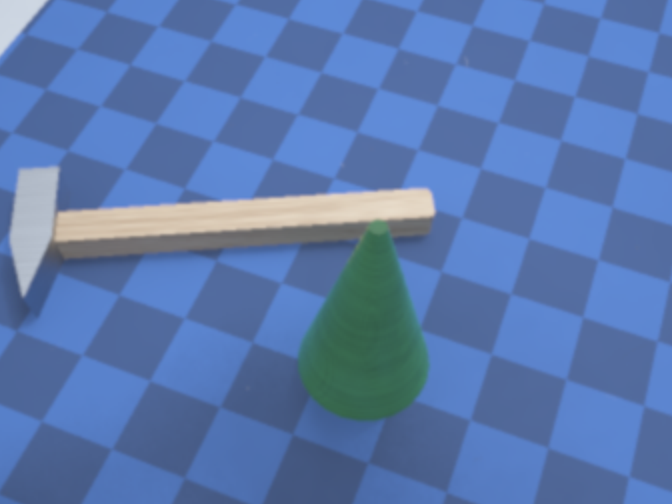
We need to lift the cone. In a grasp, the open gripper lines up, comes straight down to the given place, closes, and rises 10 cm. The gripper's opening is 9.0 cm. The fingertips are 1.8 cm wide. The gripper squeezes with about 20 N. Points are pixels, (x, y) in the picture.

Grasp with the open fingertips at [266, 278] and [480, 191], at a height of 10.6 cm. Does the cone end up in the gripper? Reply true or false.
true
